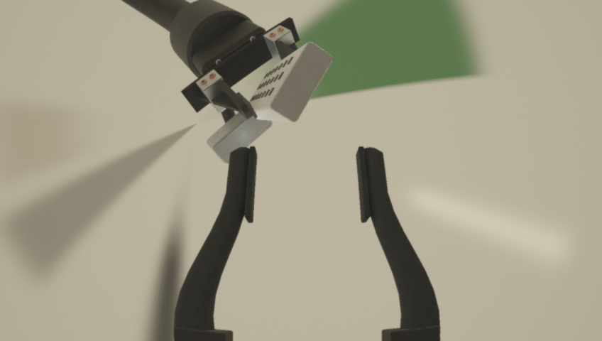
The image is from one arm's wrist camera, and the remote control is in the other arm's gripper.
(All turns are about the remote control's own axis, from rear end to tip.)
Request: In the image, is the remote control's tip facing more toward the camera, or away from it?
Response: toward
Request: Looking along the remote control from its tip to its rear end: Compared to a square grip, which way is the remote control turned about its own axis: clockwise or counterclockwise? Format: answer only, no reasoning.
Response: counterclockwise
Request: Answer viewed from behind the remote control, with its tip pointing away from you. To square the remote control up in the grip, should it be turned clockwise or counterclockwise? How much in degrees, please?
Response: 23 degrees counterclockwise
